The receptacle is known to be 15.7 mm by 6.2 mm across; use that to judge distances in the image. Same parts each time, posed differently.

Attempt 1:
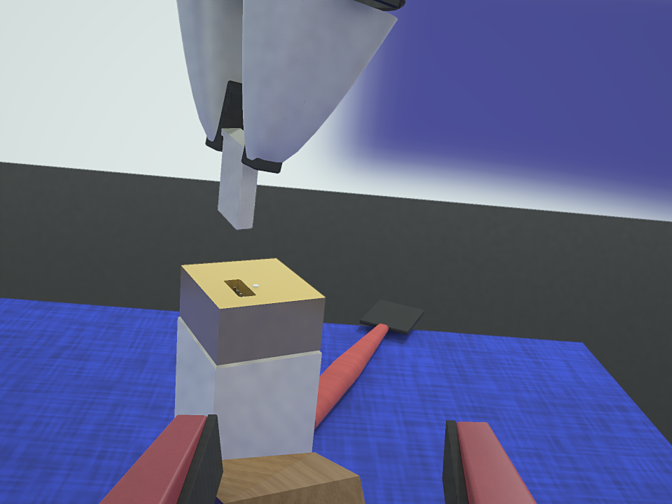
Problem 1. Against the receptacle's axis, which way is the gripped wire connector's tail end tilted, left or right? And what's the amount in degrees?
right, 2 degrees

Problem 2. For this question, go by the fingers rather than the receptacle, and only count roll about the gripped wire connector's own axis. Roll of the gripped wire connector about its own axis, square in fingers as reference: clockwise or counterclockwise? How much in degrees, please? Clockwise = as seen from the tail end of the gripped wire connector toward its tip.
0 degrees

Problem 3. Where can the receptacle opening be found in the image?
(239, 287)

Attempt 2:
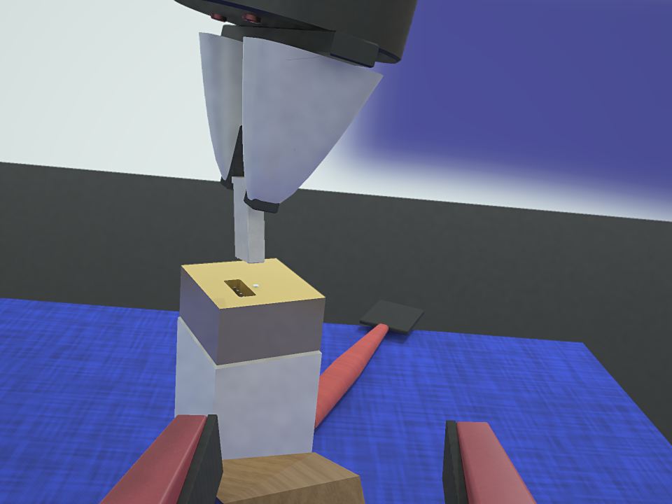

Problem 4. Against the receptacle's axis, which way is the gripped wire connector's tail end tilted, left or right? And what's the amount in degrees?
left, 5 degrees

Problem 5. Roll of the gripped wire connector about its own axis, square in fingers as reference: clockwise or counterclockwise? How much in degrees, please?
0 degrees

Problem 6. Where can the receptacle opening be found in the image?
(239, 287)

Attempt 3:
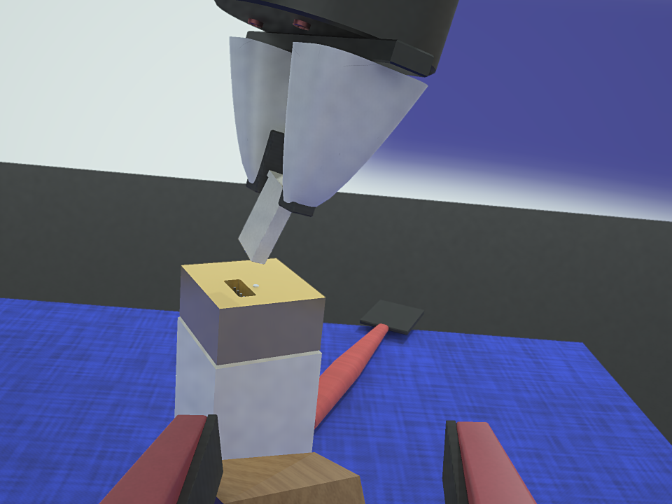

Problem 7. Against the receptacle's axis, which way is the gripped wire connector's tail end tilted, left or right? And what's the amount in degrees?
right, 21 degrees

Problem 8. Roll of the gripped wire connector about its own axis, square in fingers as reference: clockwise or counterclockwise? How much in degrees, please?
counterclockwise, 1 degree

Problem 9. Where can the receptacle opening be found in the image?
(239, 287)

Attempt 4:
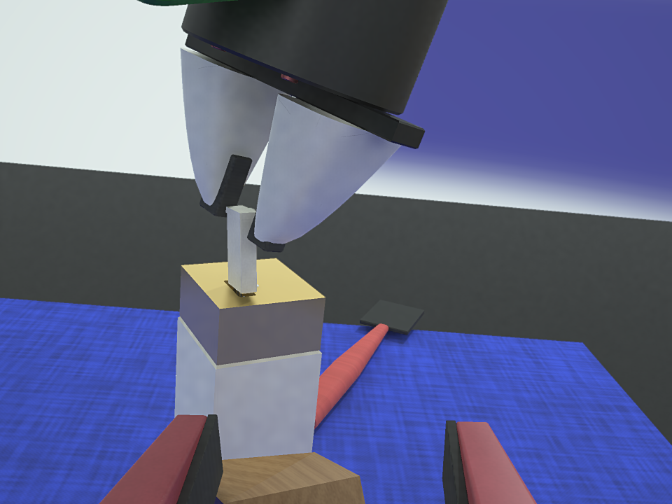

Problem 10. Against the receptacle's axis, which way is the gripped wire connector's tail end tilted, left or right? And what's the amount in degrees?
left, 4 degrees

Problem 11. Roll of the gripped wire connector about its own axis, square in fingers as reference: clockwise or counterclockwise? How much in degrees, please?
clockwise, 20 degrees

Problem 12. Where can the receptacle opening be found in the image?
(239, 287)

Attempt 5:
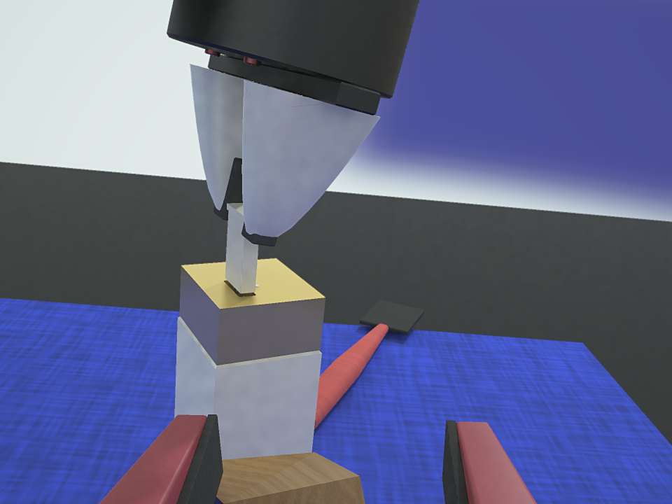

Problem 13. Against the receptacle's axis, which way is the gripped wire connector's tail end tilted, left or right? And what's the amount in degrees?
0 degrees

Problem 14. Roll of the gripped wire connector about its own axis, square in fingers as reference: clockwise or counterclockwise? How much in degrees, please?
0 degrees

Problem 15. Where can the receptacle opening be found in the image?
(239, 287)

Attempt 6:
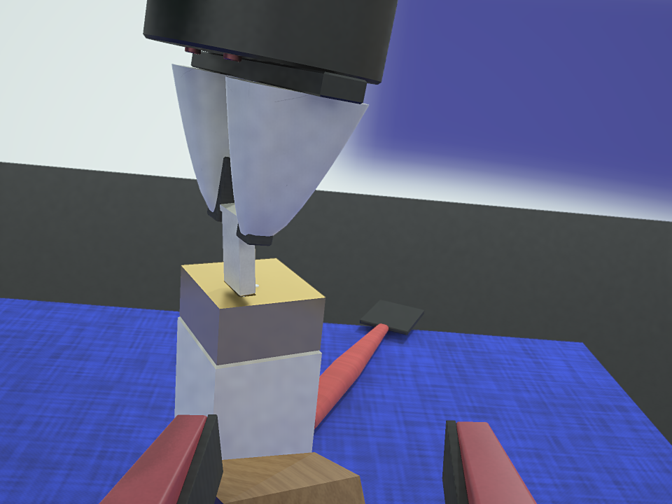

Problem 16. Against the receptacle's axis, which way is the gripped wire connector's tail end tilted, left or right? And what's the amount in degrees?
left, 4 degrees

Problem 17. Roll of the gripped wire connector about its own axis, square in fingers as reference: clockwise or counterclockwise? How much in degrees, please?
0 degrees

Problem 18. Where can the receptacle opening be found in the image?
(239, 287)

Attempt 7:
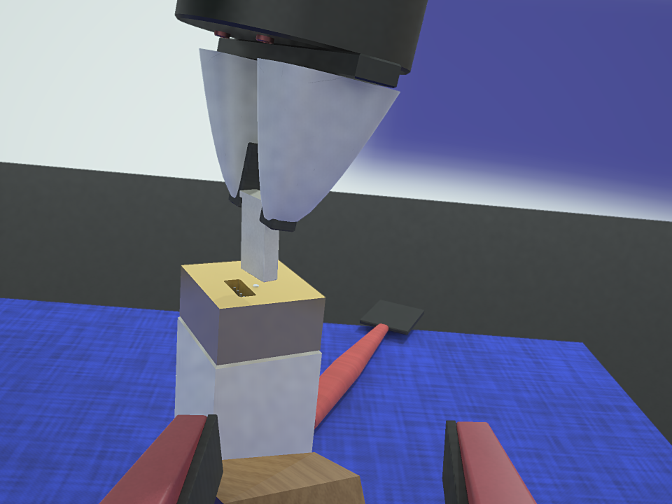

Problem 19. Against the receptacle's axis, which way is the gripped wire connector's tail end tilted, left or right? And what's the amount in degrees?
left, 2 degrees

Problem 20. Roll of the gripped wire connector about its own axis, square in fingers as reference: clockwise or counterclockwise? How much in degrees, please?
counterclockwise, 8 degrees

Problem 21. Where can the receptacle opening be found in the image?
(239, 287)

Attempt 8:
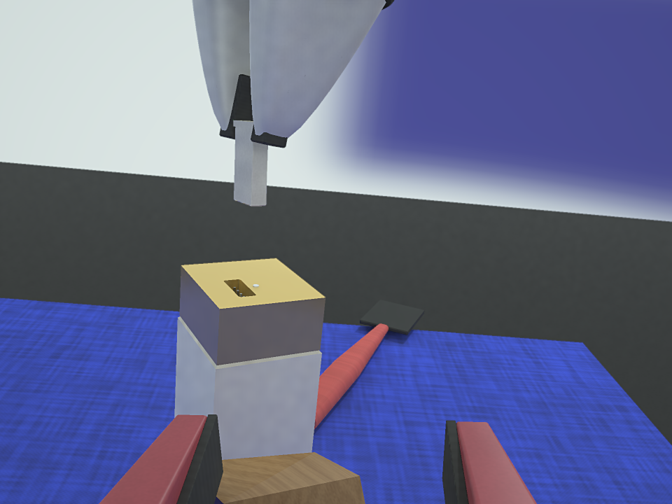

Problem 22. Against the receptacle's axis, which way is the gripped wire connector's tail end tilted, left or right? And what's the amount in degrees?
left, 2 degrees

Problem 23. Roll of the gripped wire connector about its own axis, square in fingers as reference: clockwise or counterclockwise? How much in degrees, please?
0 degrees

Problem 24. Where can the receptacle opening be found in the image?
(239, 287)
